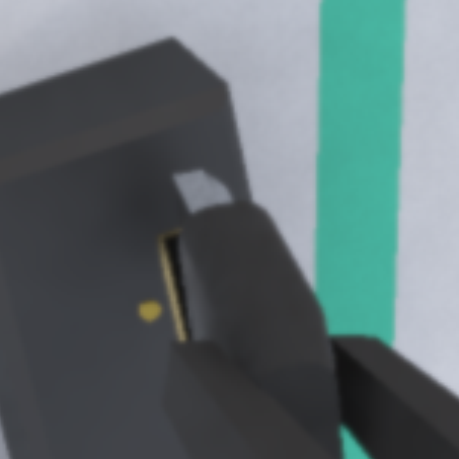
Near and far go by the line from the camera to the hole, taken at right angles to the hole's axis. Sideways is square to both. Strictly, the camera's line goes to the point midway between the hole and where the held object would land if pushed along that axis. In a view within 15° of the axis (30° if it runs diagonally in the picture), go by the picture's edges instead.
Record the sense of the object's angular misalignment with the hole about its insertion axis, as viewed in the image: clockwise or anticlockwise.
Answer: clockwise
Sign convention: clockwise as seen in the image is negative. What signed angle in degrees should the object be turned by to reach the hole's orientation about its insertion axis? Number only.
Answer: 4
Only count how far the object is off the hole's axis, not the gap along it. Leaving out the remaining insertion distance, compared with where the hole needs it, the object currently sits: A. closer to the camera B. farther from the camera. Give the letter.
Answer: A
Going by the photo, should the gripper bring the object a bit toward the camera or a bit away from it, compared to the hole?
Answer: A bit away from the camera, 8.4 mm.
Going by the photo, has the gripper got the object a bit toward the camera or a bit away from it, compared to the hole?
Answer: A bit toward the camera, 8.4 mm.
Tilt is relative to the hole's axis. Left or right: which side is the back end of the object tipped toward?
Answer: Left
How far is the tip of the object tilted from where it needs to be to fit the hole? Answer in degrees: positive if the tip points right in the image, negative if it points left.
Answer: +10°
